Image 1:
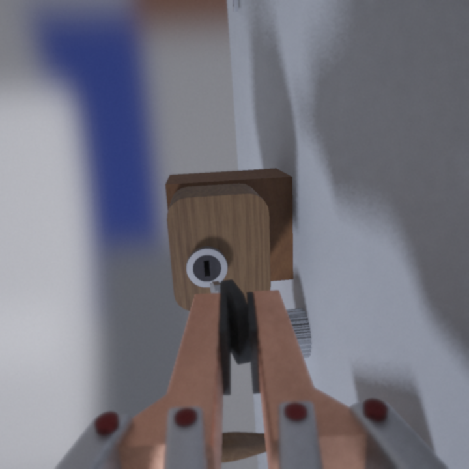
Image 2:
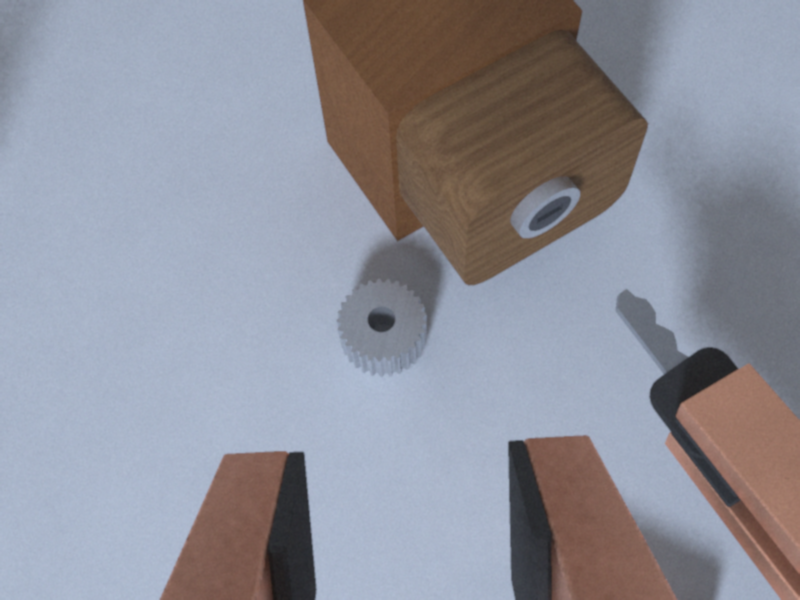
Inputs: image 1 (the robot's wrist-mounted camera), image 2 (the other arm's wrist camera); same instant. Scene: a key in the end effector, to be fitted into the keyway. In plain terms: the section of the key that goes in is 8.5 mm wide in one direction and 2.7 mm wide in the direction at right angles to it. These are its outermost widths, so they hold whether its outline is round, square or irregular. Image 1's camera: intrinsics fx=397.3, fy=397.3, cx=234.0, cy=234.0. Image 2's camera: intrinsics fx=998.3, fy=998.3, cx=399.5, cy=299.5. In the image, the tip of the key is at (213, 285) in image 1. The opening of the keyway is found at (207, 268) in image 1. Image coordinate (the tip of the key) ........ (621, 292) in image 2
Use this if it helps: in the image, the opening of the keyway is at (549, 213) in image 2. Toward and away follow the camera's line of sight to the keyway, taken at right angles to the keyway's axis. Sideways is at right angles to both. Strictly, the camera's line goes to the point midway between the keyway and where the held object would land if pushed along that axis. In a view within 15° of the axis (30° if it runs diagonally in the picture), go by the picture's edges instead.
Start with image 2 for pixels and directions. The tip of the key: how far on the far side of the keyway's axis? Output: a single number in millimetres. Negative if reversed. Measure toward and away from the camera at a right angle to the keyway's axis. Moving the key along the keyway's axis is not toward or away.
2.8
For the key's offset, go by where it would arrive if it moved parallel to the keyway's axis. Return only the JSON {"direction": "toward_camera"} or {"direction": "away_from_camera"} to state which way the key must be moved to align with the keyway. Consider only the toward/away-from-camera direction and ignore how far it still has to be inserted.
{"direction": "toward_camera"}
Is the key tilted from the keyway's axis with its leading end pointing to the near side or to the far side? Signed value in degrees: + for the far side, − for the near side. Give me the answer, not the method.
-9
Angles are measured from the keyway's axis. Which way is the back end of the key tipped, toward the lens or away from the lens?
Away from the lens
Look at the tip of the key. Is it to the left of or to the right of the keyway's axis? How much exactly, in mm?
2.0 mm right
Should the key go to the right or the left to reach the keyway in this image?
The left
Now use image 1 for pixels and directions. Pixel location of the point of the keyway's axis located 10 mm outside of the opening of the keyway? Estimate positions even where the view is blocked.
(207, 275)
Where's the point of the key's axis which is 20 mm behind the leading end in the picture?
(223, 302)
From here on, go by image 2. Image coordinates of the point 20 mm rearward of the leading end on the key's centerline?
(667, 352)
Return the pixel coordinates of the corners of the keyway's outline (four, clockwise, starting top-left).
(537, 218), (563, 203), (561, 208), (536, 223)
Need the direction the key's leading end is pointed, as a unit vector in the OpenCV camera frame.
[-0.57, -0.80, 0.21]
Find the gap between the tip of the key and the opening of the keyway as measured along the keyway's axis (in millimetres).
29.8
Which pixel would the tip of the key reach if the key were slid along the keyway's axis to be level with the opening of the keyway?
(557, 211)
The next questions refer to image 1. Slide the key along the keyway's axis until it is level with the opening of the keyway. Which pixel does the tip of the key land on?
(210, 262)
